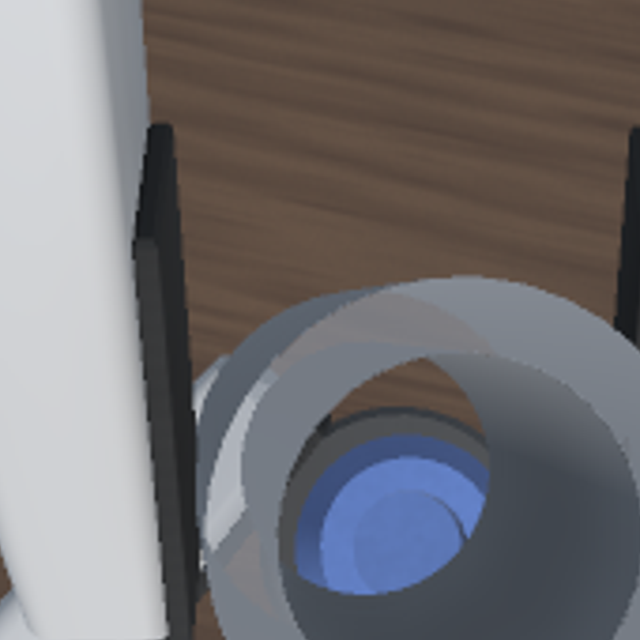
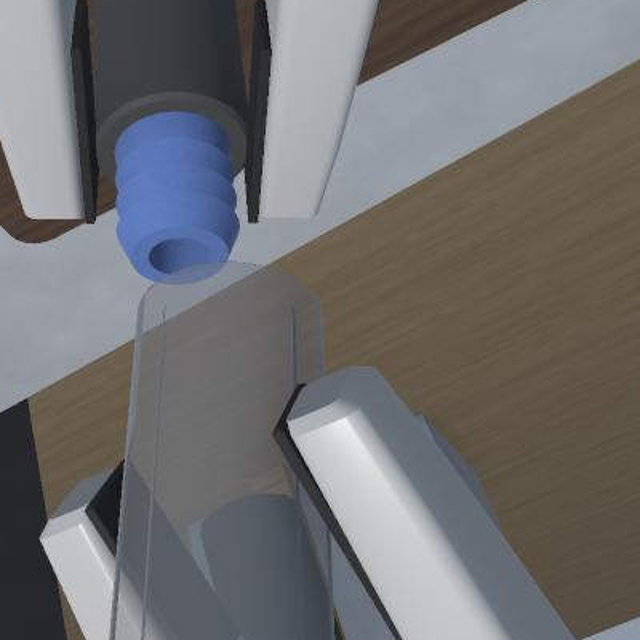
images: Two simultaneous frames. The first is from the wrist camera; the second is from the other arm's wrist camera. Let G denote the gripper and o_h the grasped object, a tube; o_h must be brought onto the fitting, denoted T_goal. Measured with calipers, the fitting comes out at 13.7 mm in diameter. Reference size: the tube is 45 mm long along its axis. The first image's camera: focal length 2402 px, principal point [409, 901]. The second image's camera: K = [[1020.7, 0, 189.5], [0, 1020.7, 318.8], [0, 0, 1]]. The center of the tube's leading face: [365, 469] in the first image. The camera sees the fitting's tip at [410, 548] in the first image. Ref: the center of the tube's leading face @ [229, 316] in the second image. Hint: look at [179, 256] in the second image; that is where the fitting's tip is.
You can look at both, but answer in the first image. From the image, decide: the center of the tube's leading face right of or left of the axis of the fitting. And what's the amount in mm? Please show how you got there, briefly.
Leading end at [365, 469], fitting at [410, 548]
Gap along the axis ≈ 6.9 mm
Pushed straight on, it lands at [361, 473]
Its miss has a component of 48.3 px left
Scale that way ≈ 16.82 px/mm
Offset = 48.3 / 16.82 = 2.9 mm
Final answer: left, 2.9 mm

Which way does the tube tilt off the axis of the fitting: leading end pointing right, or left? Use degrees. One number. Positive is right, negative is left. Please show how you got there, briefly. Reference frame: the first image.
Leading end at [365, 469]
30 mm back along its center line: [420, 510]
If it were straight, that would be at [386, 447]
The difference has a component of 34.5 px right
At about 22.59 px/mm, that's 34.5 / 22.59 = 1.5 mm
Its back end leans asin(1.5 / 30) = 3° that way, so its leading end points left
Final answer: -3

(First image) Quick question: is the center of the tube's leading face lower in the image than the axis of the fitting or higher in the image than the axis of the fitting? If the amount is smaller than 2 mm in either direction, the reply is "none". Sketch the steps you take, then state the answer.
Leading end at [365, 469], fitting at [410, 548]
Gap along the axis ≈ 6.9 mm
Pushed straight on, it lands at [361, 473]
Its miss has a component of 75.4 px up in the image
Scale that way ≈ 17.05 px/mm
Offset = 75.4 / 17.05 = 4.4 mm
Final answer: higher

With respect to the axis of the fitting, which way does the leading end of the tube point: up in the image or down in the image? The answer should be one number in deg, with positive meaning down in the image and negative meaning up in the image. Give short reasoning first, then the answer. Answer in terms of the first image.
Leading end at [365, 469]
30 mm back along its center line: [420, 510]
If it were straight, that would be at [386, 447]
The difference has a component of 62.7 px down in the image
At about 22.96 px/mm, that's 62.7 / 22.96 = 2.7 mm
Its back end leans asin(2.7 / 30) = 5° that way, so its leading end points up in the image
Final answer: -5
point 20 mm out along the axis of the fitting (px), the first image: [429, 548]
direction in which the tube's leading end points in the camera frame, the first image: [-0.10, -0.23, 0.97]
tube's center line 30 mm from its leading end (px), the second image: [223, 589]
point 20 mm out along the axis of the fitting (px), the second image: [189, 421]
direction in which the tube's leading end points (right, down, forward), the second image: [0.04, -0.82, 0.57]
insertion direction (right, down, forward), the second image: [-0.05, -0.84, 0.54]
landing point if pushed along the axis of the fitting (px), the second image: [224, 264]
